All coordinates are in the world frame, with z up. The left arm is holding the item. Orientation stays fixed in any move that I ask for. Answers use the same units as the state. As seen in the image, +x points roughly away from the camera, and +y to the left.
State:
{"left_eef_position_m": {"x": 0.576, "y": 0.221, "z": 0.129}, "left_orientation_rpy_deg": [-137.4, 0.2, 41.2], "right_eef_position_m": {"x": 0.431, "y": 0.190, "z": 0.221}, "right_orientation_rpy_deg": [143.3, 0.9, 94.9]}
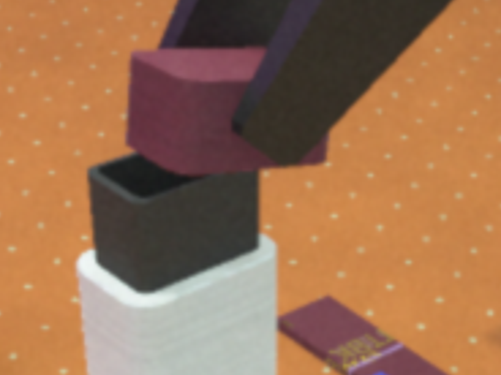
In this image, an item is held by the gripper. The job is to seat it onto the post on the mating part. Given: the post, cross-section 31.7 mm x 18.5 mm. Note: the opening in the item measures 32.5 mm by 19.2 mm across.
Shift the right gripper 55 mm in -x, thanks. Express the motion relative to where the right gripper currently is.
{"x": -0.055, "y": 0.000, "z": 0.000}

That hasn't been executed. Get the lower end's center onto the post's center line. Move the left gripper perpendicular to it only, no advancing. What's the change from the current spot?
{"x": 0.007, "y": 0.012, "z": 0.000}
